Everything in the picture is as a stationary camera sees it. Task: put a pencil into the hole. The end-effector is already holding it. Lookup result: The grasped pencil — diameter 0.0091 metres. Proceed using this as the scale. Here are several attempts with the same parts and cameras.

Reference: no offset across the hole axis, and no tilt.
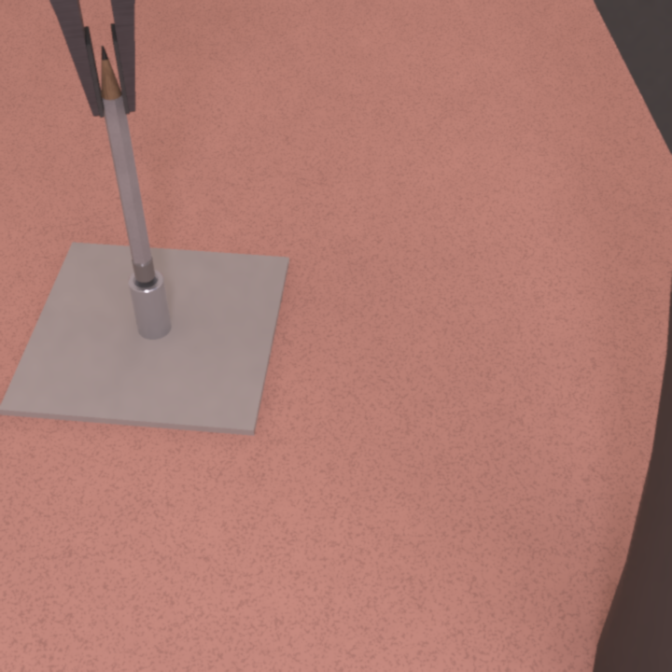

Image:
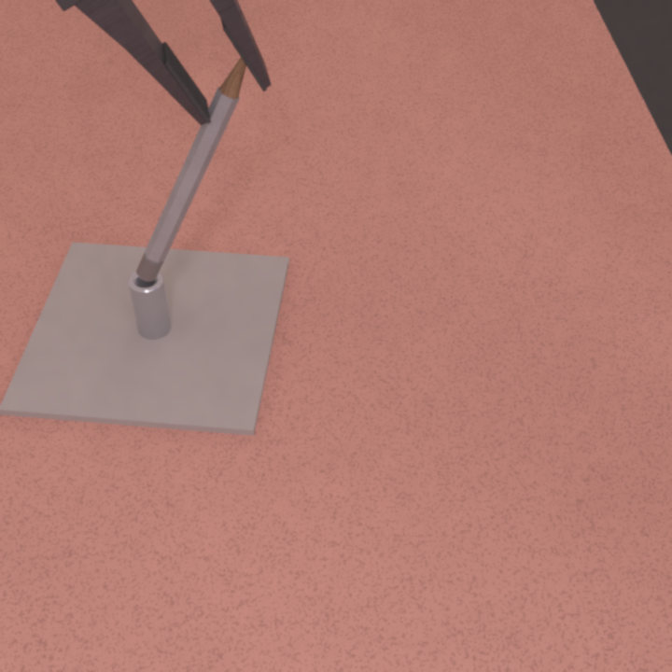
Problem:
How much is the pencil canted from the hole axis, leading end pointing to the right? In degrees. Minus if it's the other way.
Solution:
-27.2
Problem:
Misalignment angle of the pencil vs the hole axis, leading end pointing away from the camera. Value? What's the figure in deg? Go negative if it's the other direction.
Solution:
-0.2
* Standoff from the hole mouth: 13 mm

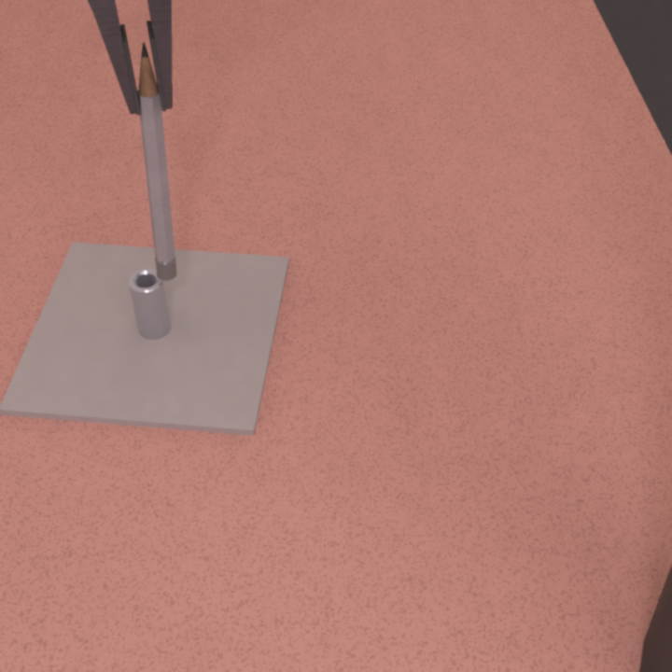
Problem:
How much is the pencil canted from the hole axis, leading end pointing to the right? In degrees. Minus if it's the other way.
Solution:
-2.6
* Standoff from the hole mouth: 2 mm

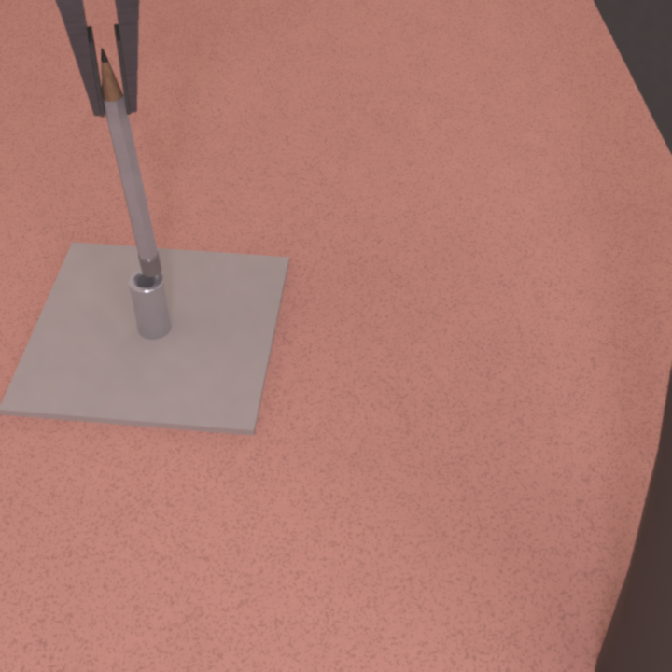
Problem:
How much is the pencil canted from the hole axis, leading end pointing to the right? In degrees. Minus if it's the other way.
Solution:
1.8
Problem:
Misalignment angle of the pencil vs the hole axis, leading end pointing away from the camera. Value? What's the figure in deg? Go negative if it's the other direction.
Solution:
2.4
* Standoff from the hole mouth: 2 mm
